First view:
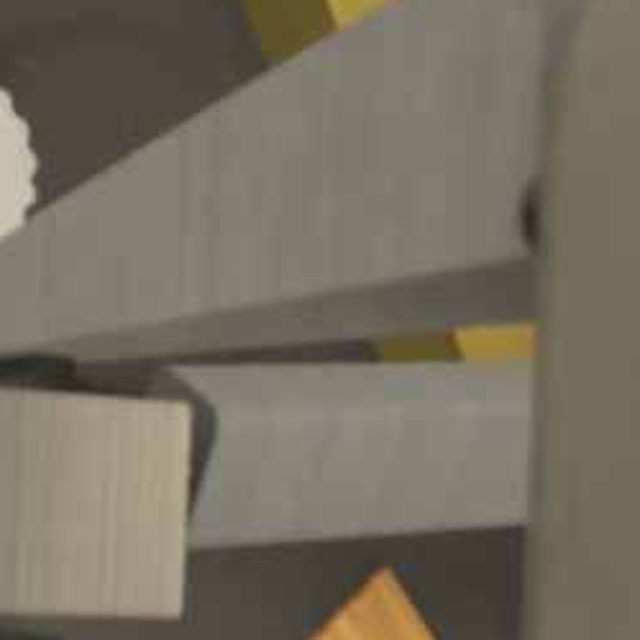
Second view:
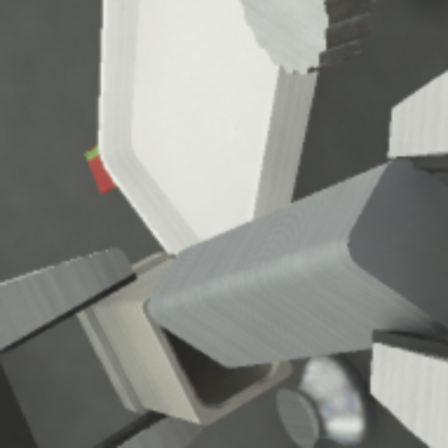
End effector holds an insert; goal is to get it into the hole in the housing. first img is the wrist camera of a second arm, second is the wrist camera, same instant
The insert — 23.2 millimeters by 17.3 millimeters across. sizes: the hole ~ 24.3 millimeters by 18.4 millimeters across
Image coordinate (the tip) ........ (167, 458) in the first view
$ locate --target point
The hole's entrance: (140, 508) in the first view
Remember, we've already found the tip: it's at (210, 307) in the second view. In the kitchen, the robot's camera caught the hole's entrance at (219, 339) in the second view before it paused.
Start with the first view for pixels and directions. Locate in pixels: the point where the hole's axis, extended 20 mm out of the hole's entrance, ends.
(261, 514)
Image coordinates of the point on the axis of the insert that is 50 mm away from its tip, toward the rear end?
(440, 446)
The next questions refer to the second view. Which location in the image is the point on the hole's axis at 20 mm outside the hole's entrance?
(255, 342)
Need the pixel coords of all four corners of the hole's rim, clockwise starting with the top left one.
(154, 308), (230, 266), (281, 368), (207, 413)
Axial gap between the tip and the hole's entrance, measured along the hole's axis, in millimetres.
4.0 mm
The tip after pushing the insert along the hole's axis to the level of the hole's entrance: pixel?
(204, 307)
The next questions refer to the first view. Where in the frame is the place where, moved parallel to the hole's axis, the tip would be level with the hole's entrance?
(142, 456)
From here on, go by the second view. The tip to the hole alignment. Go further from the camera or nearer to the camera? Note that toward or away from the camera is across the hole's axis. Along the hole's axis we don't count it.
further
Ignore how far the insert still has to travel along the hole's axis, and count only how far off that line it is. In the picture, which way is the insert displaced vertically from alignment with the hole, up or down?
Up
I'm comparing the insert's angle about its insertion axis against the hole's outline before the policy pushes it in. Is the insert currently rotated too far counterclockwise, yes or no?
Yes.
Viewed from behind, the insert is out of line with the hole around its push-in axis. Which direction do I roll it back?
Clockwise
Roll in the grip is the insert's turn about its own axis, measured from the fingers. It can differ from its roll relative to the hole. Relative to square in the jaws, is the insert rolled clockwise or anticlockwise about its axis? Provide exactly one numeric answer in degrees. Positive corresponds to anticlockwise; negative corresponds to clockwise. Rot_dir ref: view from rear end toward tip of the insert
-29
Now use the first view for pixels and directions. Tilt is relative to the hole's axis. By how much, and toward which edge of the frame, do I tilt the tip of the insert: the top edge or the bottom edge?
5° toward the top edge
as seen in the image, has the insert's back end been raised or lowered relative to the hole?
it's been raised.
